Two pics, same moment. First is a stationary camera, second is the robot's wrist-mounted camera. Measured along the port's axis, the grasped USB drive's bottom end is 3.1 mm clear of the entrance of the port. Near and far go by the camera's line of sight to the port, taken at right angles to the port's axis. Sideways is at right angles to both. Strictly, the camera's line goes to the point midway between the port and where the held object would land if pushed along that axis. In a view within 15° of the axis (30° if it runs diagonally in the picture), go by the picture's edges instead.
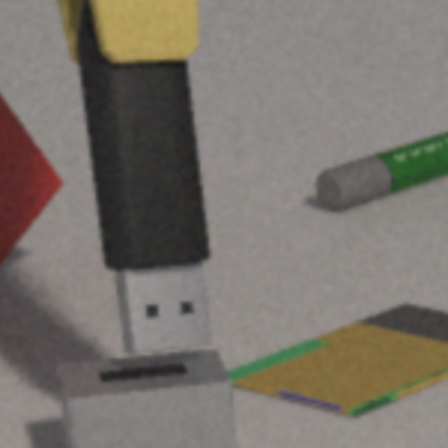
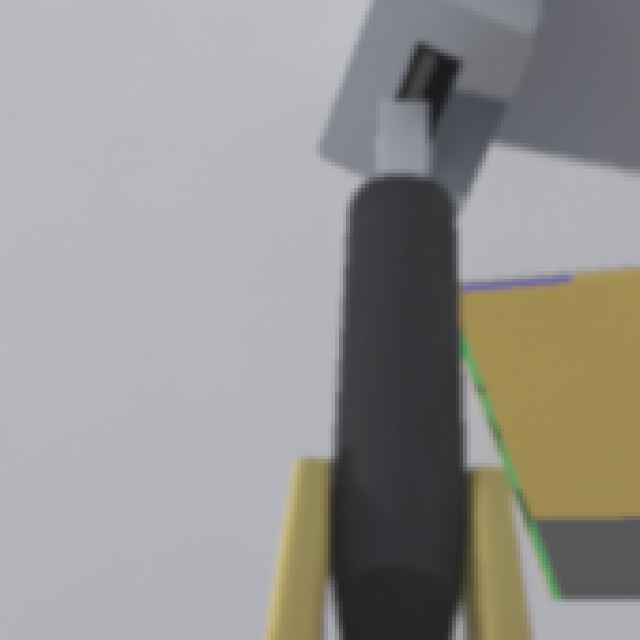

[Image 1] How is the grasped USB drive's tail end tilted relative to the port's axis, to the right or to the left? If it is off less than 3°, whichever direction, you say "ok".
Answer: ok
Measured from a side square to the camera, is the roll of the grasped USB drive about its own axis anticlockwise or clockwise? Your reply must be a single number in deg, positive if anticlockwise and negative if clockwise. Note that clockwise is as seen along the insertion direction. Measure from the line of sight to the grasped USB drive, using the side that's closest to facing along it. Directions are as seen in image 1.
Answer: 21
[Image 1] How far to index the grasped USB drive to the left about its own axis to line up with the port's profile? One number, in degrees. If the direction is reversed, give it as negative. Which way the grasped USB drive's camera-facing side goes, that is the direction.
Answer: 15
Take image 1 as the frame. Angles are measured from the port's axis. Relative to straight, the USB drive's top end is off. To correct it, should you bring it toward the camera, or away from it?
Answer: toward
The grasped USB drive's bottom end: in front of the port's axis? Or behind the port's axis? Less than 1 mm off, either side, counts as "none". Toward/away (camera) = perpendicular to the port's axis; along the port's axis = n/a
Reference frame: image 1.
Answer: none
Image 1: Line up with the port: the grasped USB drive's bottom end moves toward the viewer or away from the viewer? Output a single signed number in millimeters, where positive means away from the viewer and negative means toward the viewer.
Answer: -0.6
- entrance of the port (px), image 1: [143, 372]
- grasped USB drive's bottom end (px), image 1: [168, 349]
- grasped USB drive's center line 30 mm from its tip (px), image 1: [142, 138]
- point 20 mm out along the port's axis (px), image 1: [129, 238]
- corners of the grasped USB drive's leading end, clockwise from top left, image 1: [123, 353], [201, 344], [213, 344], [135, 353]
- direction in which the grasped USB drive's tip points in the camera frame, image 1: [0.09, 0.98, 0.18]
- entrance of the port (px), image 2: [420, 99]
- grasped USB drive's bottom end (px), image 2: [401, 149]
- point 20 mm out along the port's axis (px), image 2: [362, 221]
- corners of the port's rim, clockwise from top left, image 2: [417, 40], [464, 60], [424, 157], [379, 137]
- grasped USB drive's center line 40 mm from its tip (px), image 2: [398, 503]
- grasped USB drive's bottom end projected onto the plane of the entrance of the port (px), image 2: [410, 131]
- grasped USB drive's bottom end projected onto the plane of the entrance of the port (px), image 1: [170, 369]
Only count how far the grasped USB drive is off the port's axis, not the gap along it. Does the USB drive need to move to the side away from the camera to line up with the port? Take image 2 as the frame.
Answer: No
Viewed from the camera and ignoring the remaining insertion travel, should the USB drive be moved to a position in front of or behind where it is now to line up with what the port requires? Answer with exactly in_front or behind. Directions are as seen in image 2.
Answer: in_front
